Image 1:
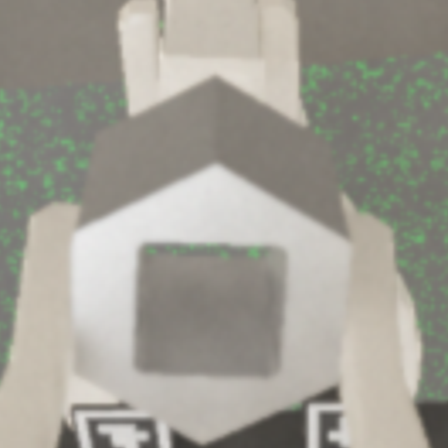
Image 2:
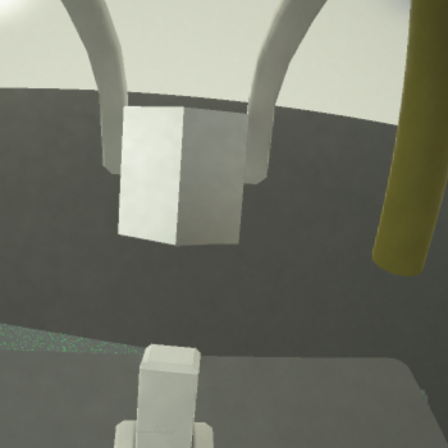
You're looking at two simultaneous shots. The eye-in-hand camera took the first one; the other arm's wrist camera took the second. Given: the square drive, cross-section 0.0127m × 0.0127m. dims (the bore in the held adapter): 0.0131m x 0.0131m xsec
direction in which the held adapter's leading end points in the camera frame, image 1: [0.06, -0.18, 0.98]
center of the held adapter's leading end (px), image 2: (180, 234)
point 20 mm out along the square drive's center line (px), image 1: (210, 174)
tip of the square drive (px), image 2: (171, 354)
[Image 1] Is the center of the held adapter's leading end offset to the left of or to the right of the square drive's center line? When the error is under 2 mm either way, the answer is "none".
none
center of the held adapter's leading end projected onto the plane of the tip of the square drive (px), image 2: (171, 354)
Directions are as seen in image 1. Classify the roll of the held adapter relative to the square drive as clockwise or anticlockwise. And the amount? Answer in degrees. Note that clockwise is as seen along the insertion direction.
0°
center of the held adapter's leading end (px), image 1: (210, 198)
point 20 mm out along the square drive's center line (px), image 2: (178, 265)
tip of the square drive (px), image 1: (210, 112)
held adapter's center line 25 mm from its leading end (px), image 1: (209, 309)
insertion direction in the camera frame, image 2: [-0.05, 0.95, 0.31]
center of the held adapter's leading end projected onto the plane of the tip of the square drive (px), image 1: (210, 112)
